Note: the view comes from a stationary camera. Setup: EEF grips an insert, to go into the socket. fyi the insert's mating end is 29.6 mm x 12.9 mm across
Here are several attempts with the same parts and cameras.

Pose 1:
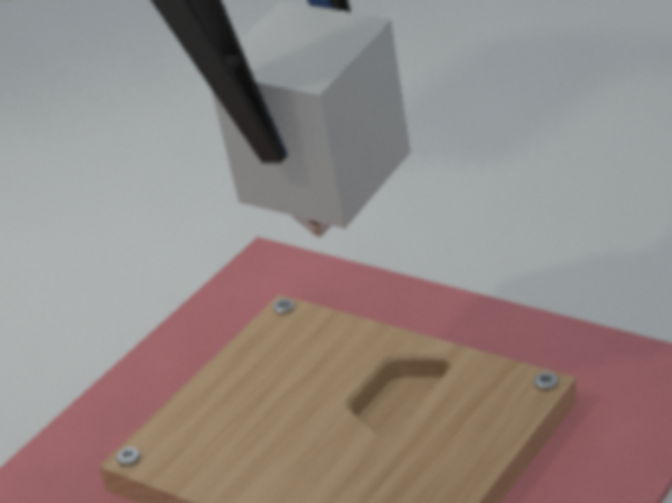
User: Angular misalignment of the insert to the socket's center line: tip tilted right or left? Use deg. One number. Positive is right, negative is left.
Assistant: 2
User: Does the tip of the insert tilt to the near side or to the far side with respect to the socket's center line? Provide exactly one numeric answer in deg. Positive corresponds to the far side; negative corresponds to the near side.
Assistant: 5
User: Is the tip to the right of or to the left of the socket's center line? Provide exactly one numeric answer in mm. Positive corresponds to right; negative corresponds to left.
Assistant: -10.0
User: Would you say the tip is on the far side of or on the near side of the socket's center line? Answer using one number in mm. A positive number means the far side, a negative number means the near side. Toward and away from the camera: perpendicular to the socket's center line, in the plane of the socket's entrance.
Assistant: 20.4
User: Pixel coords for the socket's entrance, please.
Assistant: [395, 387]
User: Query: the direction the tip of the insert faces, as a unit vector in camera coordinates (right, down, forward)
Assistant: [0.18, 0.75, 0.64]

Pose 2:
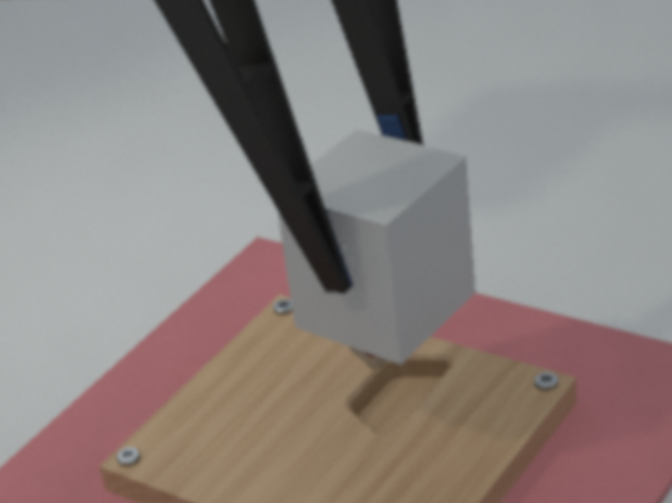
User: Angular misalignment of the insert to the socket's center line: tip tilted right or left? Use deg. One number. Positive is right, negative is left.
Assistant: -1
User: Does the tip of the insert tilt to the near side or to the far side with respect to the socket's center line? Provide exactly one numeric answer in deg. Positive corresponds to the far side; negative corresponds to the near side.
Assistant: 0
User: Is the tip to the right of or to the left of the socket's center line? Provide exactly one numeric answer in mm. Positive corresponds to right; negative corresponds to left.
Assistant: 0.1
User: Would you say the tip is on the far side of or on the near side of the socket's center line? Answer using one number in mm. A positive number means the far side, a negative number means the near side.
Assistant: -6.5
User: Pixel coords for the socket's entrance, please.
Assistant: [395, 387]
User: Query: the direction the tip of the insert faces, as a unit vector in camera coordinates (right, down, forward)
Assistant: [0.13, 0.81, 0.57]

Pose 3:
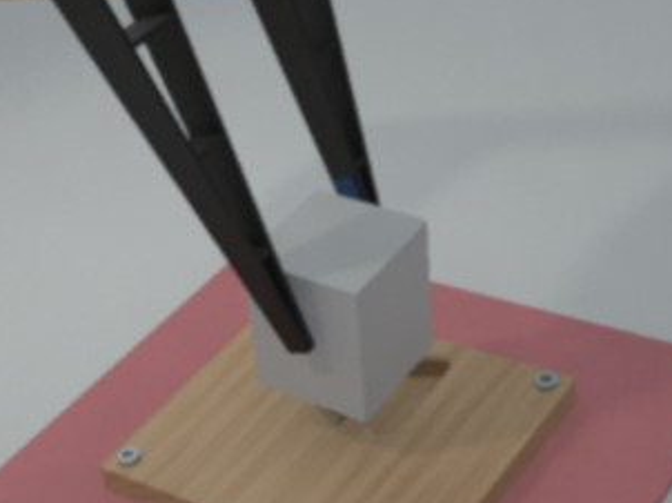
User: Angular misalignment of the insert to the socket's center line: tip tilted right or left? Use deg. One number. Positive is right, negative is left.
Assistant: -3
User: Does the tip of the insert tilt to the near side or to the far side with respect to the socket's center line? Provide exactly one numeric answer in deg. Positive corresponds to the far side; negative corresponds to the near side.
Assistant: 2
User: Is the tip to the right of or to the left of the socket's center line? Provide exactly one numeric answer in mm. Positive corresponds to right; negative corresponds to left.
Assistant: -11.9
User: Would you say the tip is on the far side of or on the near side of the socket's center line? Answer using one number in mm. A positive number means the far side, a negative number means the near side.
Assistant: -6.3
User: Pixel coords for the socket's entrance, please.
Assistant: [395, 387]
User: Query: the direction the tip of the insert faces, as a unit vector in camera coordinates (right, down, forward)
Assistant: [0.09, 0.79, 0.60]

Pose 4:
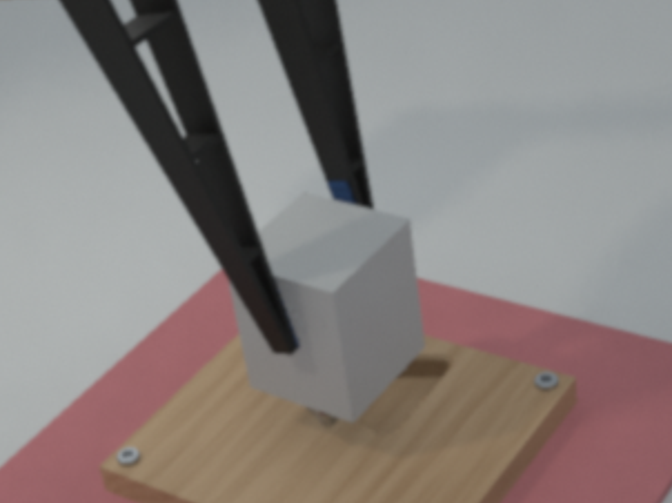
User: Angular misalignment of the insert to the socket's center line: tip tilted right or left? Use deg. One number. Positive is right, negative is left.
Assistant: 0
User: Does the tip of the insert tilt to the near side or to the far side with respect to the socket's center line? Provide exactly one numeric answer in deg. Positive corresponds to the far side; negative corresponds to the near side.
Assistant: 0
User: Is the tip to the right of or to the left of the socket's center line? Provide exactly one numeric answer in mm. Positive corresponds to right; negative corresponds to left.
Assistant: -13.6
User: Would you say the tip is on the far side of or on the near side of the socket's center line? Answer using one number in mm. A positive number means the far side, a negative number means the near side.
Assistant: -6.4
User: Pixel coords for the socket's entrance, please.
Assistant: [395, 387]
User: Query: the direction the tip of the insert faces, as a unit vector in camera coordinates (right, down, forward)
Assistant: [0.15, 0.81, 0.57]

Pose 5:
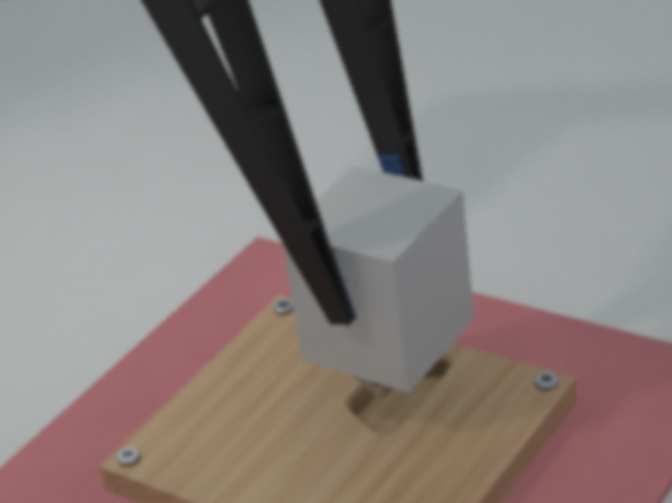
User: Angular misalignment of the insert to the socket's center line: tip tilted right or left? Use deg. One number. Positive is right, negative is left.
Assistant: 0
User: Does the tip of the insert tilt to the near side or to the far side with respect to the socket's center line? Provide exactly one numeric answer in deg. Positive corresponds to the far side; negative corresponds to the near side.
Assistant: 0
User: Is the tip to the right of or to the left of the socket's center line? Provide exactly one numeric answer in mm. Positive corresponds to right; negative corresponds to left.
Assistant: 0.0
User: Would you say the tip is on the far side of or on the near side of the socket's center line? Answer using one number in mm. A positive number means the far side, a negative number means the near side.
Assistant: 0.0
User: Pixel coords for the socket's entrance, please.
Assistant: [395, 387]
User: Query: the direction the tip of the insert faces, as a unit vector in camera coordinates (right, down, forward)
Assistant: [0.15, 0.81, 0.57]

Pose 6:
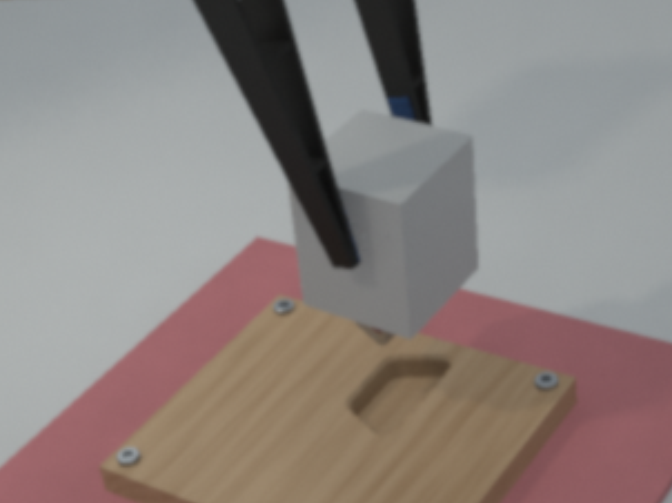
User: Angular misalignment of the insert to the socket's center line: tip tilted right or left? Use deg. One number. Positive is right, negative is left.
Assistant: -2
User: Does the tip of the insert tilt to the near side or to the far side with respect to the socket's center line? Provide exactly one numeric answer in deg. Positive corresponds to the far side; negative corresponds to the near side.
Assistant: 1
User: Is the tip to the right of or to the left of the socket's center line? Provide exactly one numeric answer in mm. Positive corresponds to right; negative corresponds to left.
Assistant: 2.1
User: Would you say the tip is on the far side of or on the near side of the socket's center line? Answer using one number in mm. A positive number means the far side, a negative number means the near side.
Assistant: 3.3
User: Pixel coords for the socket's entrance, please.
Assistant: [395, 387]
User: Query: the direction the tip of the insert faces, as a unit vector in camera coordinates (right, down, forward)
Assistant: [0.11, 0.80, 0.59]

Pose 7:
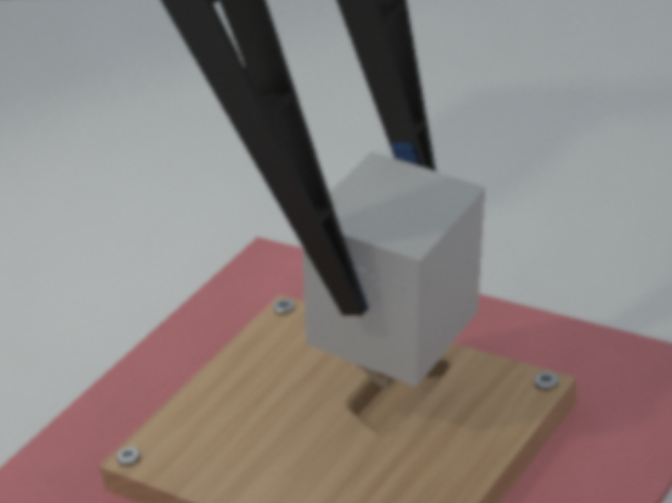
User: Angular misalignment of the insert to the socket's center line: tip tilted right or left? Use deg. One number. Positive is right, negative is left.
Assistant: -6
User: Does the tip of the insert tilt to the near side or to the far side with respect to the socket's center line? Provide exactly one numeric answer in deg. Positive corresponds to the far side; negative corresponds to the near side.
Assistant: 4
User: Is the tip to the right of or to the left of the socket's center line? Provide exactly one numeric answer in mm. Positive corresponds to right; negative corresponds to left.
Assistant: 0.6
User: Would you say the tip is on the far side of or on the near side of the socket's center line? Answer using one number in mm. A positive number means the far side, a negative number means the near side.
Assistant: -0.1
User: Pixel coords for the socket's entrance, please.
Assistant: [395, 387]
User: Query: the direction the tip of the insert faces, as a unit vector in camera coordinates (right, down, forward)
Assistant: [0.04, 0.77, 0.64]
